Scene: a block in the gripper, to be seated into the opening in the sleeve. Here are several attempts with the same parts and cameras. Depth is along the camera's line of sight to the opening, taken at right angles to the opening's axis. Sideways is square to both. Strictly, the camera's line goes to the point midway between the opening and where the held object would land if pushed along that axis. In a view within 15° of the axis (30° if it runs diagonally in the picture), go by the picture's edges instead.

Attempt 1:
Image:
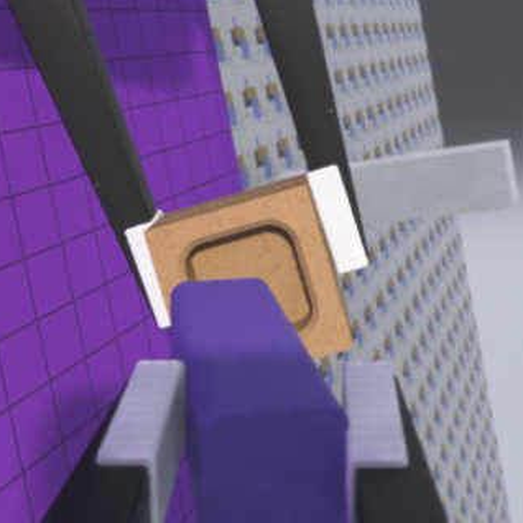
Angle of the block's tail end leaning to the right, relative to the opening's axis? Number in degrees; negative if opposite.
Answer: 13

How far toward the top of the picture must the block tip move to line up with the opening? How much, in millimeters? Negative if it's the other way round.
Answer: 4

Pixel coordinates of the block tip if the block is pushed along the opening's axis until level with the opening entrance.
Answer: (228, 310)

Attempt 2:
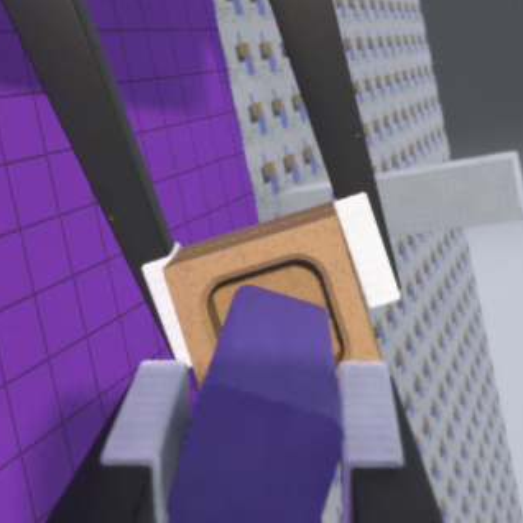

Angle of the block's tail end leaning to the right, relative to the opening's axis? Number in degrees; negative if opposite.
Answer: 1

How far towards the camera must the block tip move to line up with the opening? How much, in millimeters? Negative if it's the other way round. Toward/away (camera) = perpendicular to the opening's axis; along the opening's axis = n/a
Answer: 2

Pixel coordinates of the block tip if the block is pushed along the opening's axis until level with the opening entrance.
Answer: (271, 341)

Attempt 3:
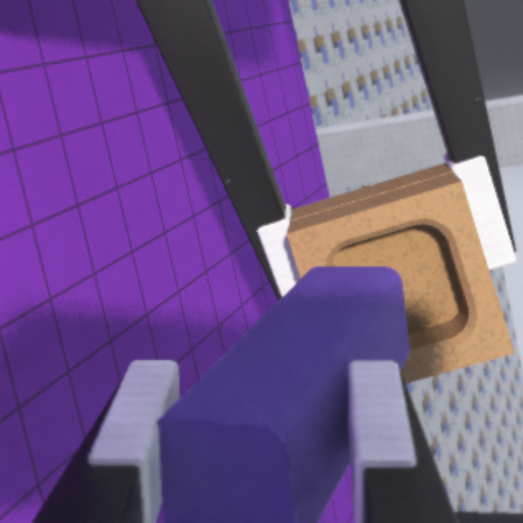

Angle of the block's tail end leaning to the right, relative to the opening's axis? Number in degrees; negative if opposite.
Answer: -18

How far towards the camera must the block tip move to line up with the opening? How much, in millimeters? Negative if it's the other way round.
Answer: 1

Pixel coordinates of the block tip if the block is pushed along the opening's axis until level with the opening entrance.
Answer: (356, 306)

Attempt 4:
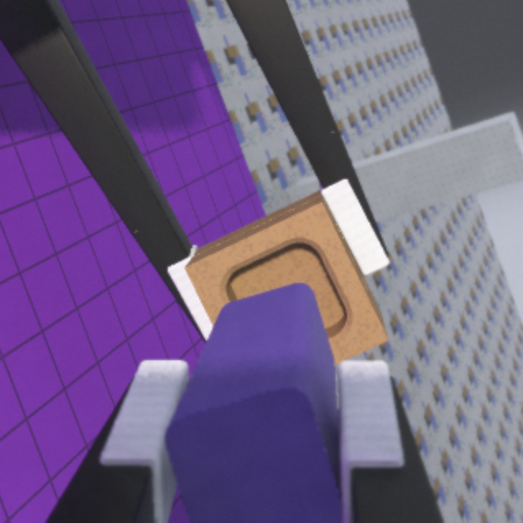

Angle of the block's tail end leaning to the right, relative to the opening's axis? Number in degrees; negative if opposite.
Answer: 0

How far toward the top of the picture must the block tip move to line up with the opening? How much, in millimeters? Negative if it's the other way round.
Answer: -1

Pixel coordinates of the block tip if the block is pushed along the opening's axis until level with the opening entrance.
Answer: (283, 299)

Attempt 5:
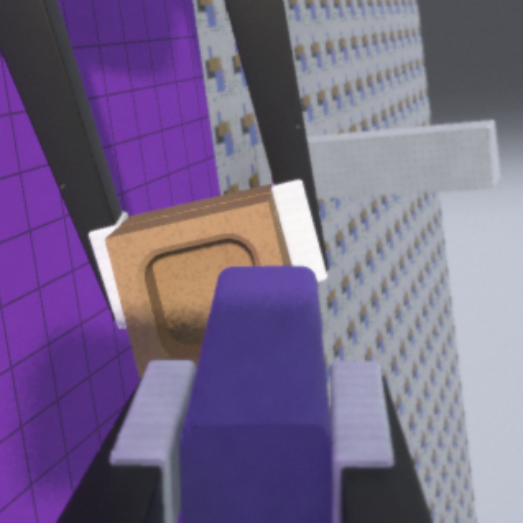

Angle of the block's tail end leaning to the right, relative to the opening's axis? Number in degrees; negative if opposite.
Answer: 3

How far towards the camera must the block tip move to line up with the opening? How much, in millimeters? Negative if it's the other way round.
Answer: -5

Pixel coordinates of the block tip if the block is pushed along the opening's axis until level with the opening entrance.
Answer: (271, 293)

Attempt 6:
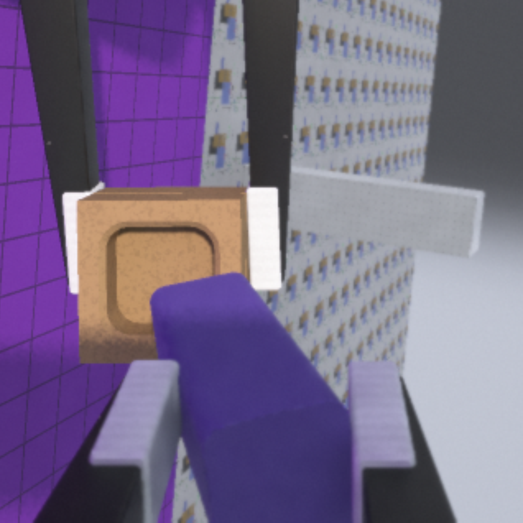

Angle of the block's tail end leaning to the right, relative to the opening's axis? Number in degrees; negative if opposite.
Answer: 17

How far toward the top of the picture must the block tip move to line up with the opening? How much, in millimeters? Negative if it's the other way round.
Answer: 4

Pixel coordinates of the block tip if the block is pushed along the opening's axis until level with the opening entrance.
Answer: (216, 301)

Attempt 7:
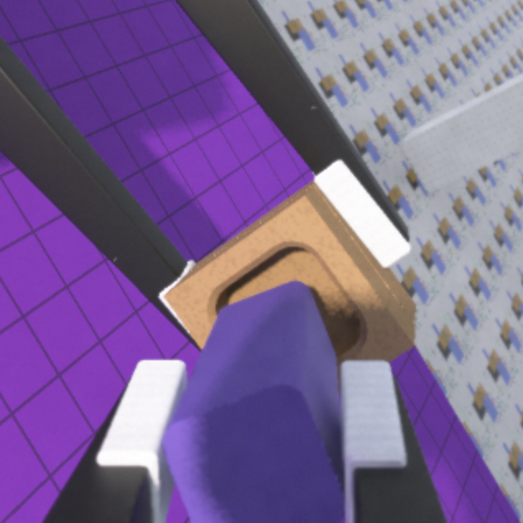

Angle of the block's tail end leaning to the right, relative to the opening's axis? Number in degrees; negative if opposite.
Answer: 5

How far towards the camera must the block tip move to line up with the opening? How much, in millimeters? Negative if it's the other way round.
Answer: 3

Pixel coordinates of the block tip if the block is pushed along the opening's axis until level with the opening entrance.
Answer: (277, 336)

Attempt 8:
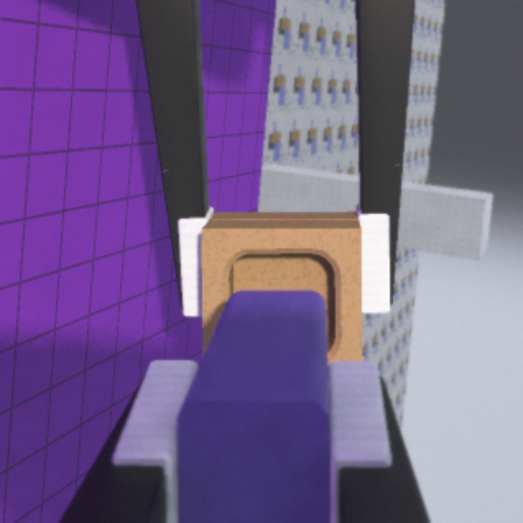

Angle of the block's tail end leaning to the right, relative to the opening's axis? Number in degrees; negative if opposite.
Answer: 0

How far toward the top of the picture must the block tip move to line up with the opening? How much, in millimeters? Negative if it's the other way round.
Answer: 0

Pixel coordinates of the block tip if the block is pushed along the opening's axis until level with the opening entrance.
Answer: (281, 307)
